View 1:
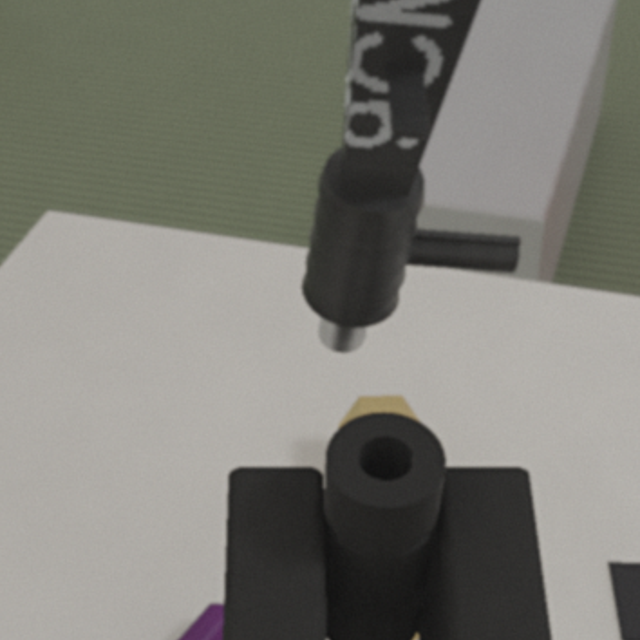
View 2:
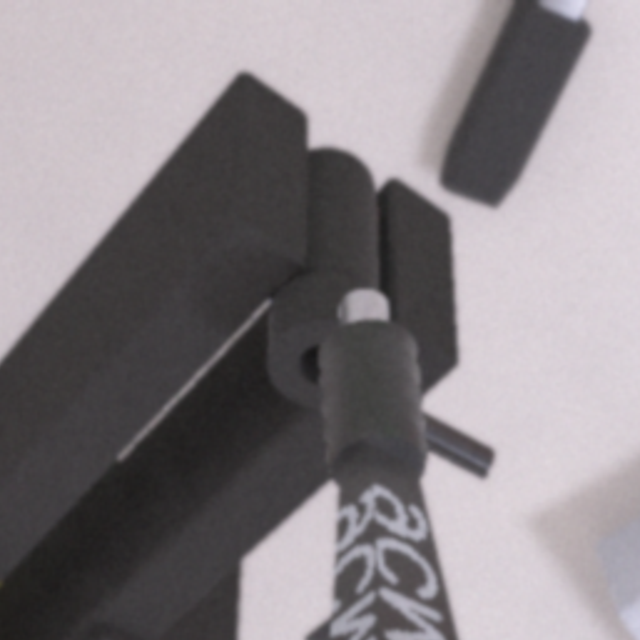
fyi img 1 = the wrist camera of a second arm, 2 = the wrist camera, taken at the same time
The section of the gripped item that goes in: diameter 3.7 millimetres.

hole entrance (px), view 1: [385, 458]
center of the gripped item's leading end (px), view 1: [341, 335]
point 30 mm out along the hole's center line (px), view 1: [419, 126]
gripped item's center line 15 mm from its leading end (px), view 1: [372, 186]
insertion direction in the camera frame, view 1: [0.00, 0.58, 0.82]
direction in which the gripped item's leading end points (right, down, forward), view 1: [-0.11, 0.55, 0.83]
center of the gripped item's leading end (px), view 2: [363, 307]
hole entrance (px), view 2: [324, 365]
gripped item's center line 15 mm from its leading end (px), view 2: [377, 459]
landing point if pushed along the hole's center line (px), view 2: [362, 273]
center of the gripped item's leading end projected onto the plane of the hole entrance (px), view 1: [339, 370]

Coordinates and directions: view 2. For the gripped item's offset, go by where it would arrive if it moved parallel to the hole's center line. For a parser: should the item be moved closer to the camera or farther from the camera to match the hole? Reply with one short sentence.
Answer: It should be moved farther from the camera.

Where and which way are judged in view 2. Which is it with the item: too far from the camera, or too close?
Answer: Too close to the camera, 9 mm.

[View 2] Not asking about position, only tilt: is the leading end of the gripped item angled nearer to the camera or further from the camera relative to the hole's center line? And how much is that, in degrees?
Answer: 5° nearer

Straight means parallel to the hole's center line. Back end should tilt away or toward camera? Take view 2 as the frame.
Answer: toward

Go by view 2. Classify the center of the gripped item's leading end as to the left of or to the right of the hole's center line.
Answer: right
